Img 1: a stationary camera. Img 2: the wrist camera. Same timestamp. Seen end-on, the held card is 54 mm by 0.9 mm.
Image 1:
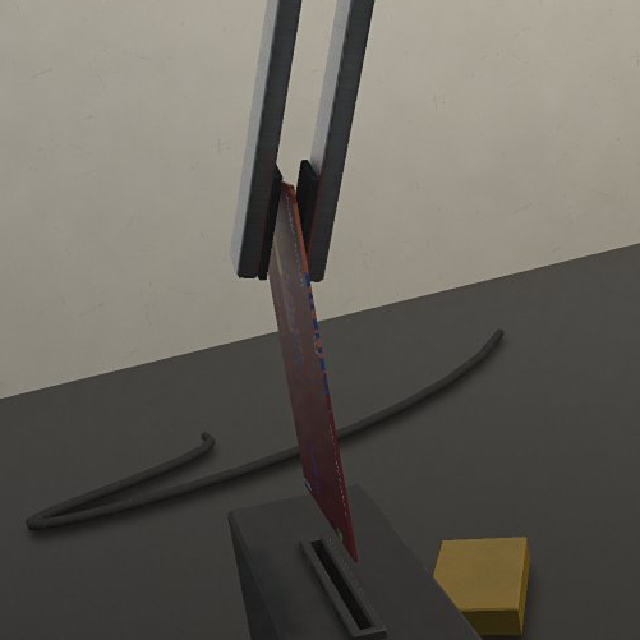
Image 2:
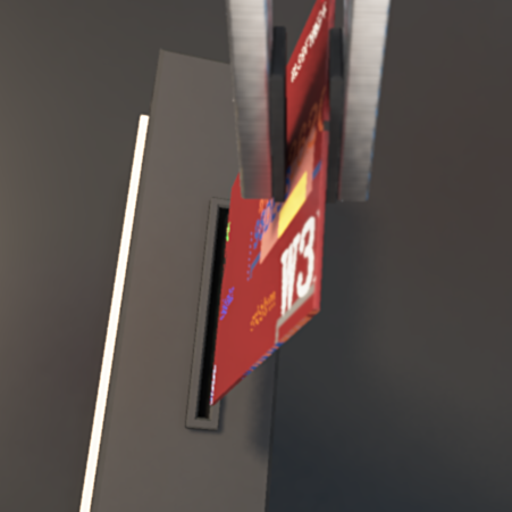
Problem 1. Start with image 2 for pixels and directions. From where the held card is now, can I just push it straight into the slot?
Yes. It's lined up and straight, so slide it straight in.

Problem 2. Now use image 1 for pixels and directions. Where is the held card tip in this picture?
(329, 520)

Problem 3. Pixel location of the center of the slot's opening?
(338, 579)

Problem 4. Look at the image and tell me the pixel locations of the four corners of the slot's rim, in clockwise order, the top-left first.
(309, 540), (319, 537), (372, 626), (359, 628)

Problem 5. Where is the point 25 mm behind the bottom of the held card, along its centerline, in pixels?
(312, 423)

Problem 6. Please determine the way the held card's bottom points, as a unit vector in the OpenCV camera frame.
[0.19, 0.97, 0.16]

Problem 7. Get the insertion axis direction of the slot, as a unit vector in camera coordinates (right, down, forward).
[0.19, 0.97, 0.16]

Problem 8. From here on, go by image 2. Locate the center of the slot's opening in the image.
(214, 306)

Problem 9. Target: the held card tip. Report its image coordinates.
(223, 291)

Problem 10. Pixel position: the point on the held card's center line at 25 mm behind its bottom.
(243, 258)

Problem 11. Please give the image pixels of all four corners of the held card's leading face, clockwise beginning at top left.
(231, 193), (234, 194), (214, 399), (210, 399)

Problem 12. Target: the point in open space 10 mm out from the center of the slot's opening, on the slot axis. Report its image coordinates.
(221, 296)

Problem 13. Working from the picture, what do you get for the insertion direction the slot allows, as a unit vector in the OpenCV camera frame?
[-0.30, 0.34, 0.89]

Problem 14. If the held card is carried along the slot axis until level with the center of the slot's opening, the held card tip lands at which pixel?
(213, 307)

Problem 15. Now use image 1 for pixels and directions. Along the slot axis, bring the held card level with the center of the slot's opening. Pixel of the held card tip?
(339, 578)
